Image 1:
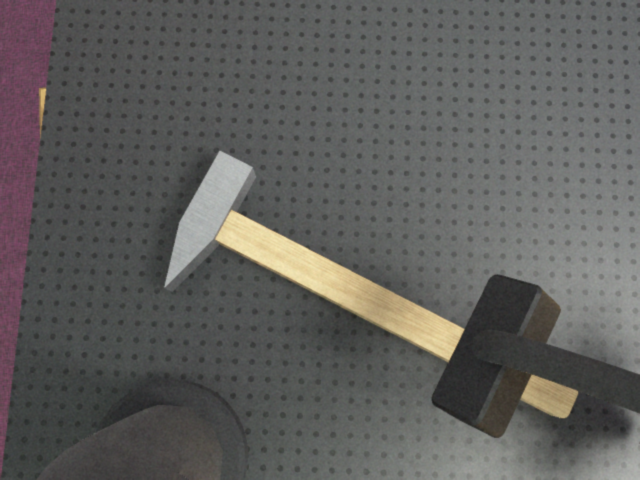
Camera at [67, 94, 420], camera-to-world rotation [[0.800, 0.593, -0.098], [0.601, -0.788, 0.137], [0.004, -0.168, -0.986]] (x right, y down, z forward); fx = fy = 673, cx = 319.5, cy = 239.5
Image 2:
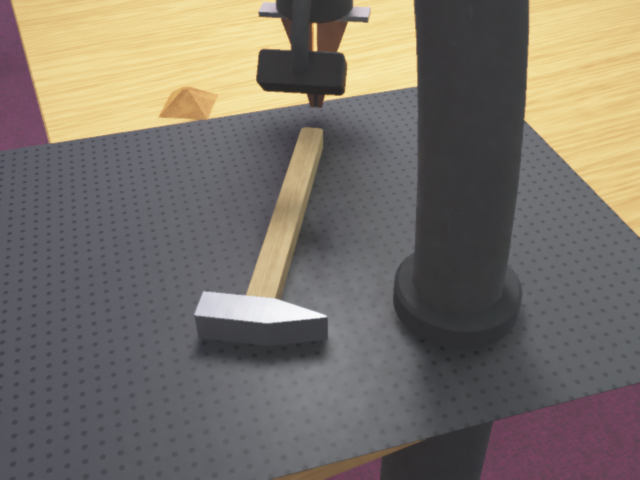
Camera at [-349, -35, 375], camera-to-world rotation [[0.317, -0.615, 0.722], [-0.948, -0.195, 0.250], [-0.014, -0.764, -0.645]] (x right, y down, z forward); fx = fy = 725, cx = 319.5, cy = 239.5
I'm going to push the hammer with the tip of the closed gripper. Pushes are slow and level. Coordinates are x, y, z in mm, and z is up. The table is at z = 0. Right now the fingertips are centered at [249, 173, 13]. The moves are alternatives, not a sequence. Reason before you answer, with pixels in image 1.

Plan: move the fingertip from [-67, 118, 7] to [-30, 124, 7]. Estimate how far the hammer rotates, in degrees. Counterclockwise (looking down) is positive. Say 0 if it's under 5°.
Center of mass: [237, 228]
Path: [168, 194] to [221, 221]
The line of the push goes through the center of mass.
That leaves almost no lever to turn it.
Answer: 0

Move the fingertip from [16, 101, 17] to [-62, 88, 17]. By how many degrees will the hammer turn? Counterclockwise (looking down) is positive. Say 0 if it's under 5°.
Center of mass: [237, 228]
Path: [256, 294] to [140, 234]
Looking along the push, its line passes 31 mm left of the center of mass.
Pushing on the left turns it clockwise.
Answer: -35

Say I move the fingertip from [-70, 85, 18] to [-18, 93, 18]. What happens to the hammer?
Center of mass: [237, 228]
Path: [127, 230] to [203, 270]
Looking along the push, its line passes 33 mm right of the center of mass.
Pushing on the right turns it counterclockwise.
Answer: It slides, and turns counterclockwise by about 25° (seen from above).

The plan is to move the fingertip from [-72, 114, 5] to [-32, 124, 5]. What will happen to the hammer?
Center of mass: [237, 228]
Path: [160, 195] to [220, 220]
Looking along the push, its line passes 1 mm left of the center of mass.
That leaves almost no lever to turn it.
Answer: It slides along with almost no turn.

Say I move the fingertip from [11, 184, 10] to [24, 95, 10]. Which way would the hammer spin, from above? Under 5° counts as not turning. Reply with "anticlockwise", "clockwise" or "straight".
Center of mass: [237, 228]
Path: [331, 184] to [261, 311]
Looking along the push, its line passes 38 mm left of the center of mass.
Pushing on the left turns it clockwise.
Answer: clockwise
